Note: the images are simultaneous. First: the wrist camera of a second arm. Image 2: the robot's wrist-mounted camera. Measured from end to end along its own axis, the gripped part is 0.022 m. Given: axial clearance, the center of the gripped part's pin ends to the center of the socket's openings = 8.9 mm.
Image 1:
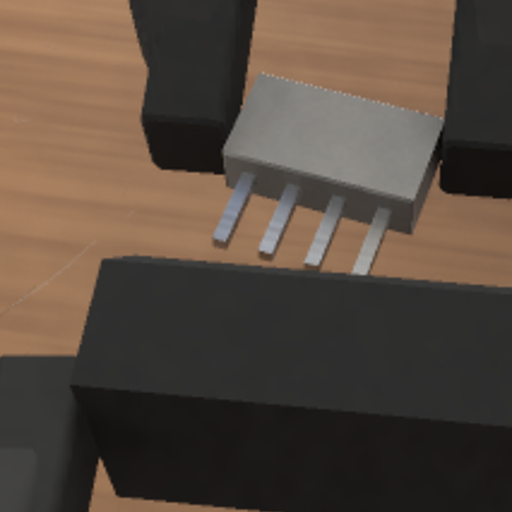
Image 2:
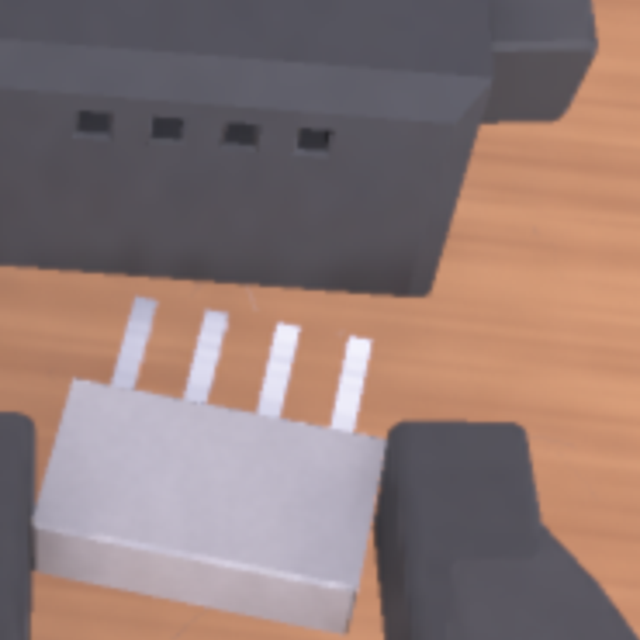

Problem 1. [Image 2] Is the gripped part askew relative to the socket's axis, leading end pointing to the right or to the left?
right

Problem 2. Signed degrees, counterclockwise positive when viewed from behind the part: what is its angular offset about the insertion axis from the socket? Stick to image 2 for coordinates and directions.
+3

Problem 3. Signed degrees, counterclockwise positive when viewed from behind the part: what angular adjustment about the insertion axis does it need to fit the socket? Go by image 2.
-3

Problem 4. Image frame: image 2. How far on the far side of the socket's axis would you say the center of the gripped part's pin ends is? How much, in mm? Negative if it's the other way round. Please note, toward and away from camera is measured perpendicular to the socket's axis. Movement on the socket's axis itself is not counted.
9.8

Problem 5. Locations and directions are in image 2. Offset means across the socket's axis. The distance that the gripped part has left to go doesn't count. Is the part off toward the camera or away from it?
away

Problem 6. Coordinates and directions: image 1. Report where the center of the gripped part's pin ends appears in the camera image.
(288, 262)

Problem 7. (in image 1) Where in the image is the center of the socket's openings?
(312, 287)

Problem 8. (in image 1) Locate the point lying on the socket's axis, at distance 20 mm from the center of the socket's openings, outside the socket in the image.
(341, 124)

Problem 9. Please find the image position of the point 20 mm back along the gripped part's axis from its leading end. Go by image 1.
(347, 122)

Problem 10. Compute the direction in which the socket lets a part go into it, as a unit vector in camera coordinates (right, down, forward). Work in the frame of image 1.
[-0.13, 0.88, -0.46]

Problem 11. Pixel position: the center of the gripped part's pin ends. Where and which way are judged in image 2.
(252, 325)

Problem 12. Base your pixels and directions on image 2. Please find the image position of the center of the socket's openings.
(203, 134)

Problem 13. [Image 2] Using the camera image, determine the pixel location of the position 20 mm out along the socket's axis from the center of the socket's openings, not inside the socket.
(197, 360)

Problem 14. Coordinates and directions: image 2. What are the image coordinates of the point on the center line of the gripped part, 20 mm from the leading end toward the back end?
(195, 561)

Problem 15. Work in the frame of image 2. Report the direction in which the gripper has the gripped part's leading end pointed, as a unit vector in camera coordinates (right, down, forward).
[0.23, -0.81, 0.53]

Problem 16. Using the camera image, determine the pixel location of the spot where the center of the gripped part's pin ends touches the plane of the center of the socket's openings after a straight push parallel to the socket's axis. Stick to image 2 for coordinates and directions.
(252, 230)

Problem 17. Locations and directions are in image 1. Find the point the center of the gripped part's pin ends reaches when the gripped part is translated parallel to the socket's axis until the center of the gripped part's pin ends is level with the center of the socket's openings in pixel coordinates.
(274, 334)
